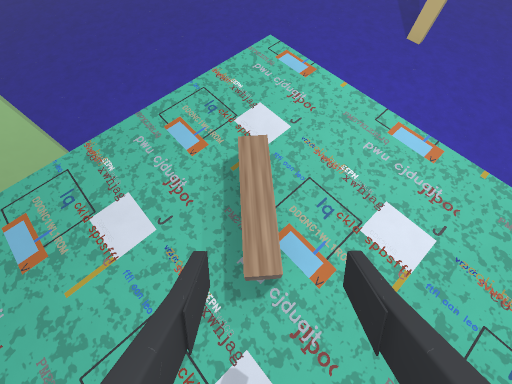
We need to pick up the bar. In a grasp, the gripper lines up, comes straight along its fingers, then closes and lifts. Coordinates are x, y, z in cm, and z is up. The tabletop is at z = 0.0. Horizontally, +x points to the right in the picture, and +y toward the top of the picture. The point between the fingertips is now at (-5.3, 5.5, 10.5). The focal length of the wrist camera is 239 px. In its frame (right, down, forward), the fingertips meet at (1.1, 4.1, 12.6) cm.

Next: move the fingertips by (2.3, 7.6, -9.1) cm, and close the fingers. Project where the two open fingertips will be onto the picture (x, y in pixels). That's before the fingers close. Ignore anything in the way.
(255, 204) and (326, 204)

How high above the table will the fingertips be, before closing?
1.4 cm

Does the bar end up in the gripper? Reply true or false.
false

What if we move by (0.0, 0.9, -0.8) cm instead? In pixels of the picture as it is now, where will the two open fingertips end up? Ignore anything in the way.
(213, 254) and (337, 254)

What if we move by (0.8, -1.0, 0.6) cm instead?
(220, 288) and (369, 288)

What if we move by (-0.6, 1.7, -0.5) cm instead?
(203, 240) and (327, 239)

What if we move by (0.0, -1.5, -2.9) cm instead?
(216, 300) and (333, 300)
